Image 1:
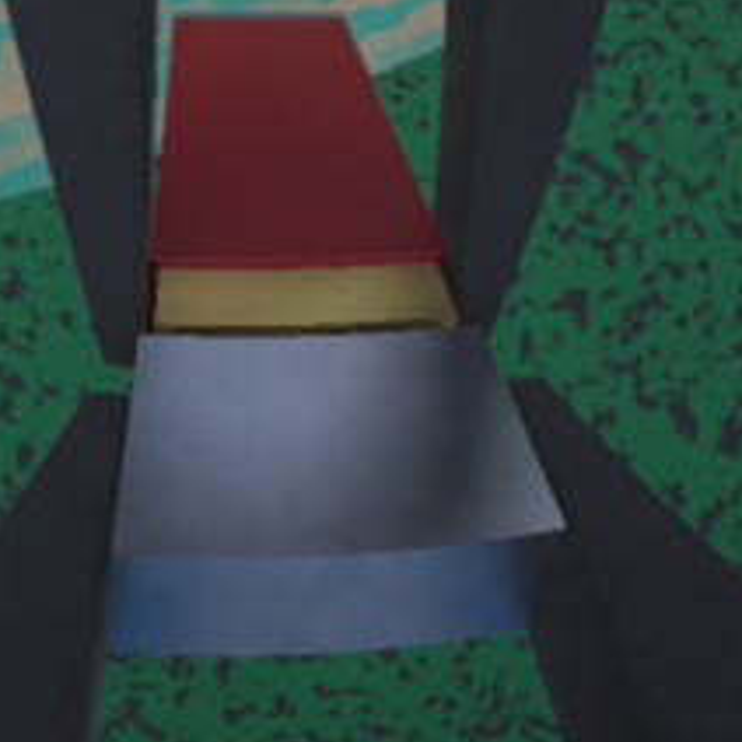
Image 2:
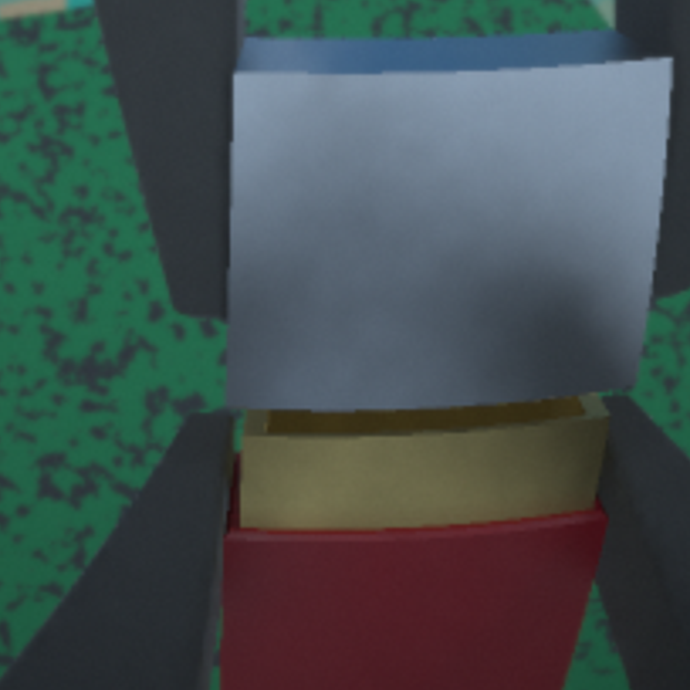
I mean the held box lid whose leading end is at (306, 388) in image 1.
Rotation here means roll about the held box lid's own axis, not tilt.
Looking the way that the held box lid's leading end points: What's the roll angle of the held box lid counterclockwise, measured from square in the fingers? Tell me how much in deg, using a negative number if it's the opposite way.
0

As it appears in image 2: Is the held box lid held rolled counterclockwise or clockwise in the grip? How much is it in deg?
0°
